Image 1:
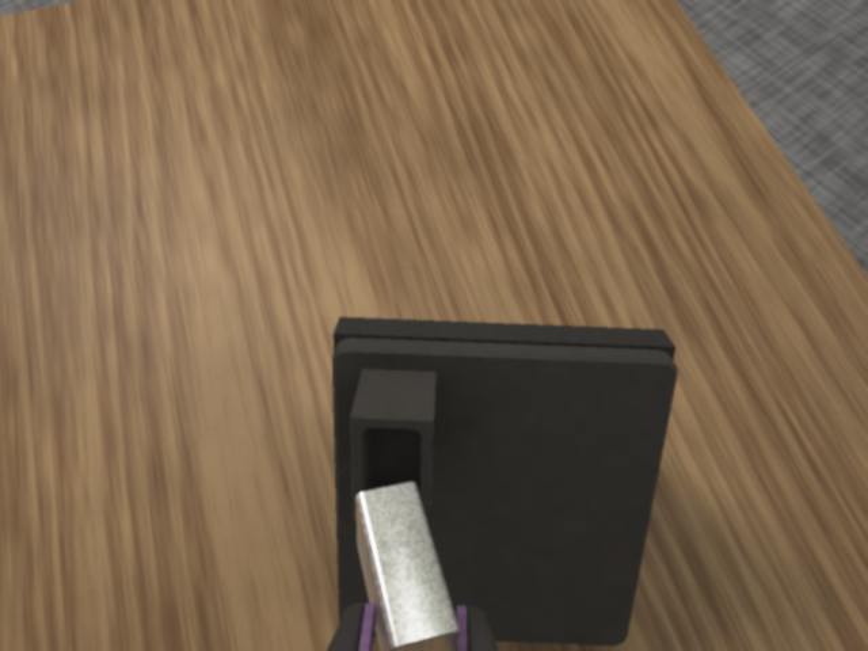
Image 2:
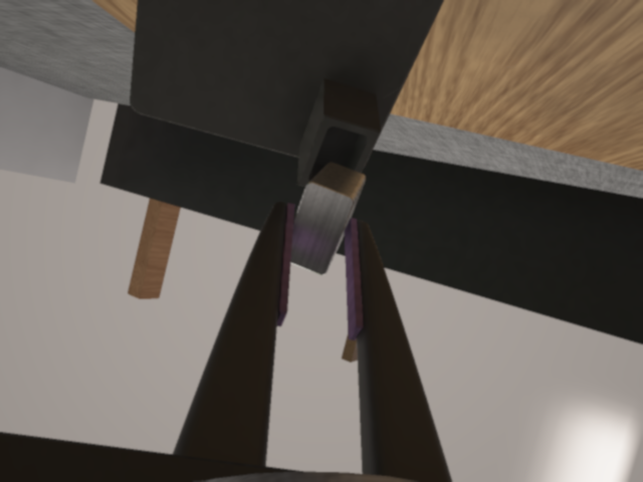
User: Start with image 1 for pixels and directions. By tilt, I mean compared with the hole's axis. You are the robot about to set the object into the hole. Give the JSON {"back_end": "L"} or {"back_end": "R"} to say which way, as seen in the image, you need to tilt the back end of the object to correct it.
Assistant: {"back_end": "L"}
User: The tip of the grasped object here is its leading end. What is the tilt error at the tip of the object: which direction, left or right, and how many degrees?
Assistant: Left, 19.5°
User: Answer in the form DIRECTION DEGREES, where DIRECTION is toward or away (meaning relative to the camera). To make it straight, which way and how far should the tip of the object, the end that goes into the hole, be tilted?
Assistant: away 20.6
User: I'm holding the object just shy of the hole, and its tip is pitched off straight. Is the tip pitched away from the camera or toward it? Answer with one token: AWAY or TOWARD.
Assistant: TOWARD
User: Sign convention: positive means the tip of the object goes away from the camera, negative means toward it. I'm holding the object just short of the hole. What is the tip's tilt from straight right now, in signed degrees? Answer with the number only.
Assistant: -20.6
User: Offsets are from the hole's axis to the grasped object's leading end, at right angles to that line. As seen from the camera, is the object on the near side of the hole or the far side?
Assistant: near
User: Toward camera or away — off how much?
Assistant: 1.9 mm toward the camera.
